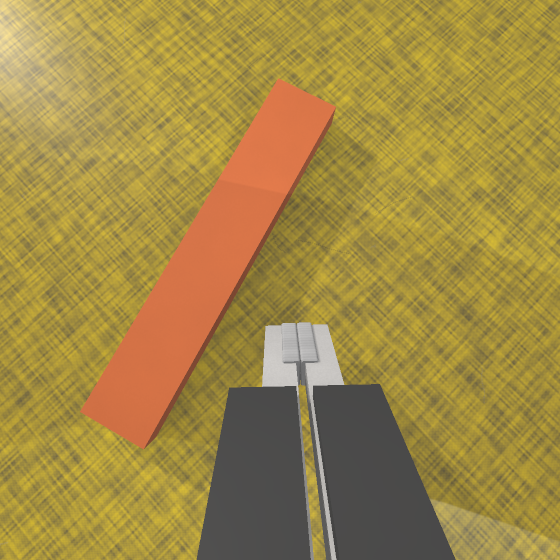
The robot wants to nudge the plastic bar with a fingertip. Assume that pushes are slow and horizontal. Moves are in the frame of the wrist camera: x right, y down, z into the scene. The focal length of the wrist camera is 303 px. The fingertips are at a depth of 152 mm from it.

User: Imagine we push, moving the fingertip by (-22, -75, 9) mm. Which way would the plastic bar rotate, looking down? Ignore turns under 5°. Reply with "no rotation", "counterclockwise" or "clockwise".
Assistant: counterclockwise

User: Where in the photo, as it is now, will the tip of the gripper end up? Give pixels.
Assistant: (254, 190)

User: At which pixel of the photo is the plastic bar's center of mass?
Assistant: (218, 252)

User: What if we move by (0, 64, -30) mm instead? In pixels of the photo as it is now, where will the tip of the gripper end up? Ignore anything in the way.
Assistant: (300, 506)
